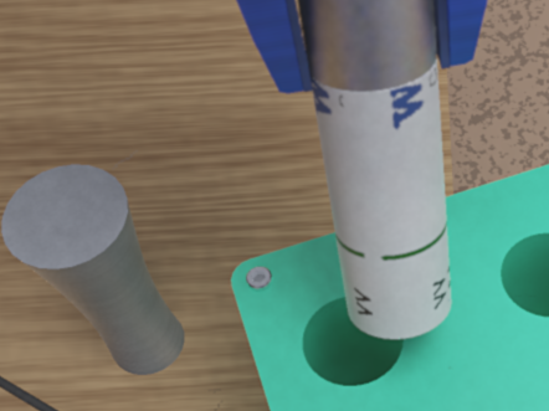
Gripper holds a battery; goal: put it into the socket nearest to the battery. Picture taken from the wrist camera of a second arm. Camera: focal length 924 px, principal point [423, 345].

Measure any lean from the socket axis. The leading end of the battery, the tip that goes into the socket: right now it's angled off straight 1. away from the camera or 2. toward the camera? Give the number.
2

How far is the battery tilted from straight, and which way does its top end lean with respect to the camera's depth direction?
20 degrees, top end away from the camera

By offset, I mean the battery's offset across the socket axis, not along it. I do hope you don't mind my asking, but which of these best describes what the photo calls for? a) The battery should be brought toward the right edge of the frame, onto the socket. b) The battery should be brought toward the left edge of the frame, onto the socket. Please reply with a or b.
b

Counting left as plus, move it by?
9 mm

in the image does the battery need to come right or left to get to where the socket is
left
